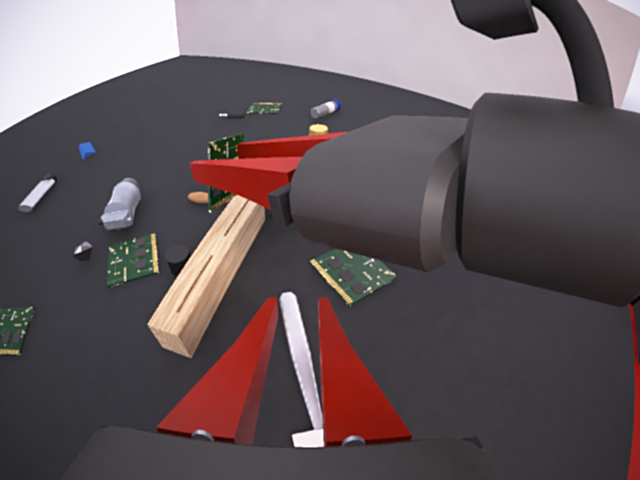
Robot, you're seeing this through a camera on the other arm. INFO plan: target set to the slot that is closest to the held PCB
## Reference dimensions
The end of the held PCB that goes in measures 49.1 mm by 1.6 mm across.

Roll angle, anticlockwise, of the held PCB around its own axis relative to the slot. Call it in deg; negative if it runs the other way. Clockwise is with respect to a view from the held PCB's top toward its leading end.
-1
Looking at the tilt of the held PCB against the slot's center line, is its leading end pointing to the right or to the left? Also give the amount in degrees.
Left, 8°
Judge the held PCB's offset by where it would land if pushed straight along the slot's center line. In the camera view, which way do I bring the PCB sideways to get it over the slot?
To the right
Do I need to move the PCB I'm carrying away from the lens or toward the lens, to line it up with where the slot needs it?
I need to move it away from the lens.
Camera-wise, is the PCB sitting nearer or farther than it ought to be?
nearer
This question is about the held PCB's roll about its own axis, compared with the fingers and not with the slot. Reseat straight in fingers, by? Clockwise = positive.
+24°
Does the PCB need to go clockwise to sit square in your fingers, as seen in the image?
Yes
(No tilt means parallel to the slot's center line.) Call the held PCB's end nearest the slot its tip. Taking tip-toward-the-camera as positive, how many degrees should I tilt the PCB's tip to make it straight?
-15 degrees
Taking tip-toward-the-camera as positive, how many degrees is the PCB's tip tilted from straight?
15 degrees
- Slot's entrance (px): x=238, y=215
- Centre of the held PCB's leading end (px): x=227, y=201
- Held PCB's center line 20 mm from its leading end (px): x=226, y=174
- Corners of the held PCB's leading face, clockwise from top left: x=209, y=212, x=240, y=191, x=242, y=191, x=211, y=212
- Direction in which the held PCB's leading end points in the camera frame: [-0.09, 0.90, 0.43]
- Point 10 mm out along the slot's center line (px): x=236, y=204
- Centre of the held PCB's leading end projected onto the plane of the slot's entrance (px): x=230, y=219
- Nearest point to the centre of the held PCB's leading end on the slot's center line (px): x=235, y=196
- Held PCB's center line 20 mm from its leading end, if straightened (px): x=223, y=177
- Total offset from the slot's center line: 7.5 mm
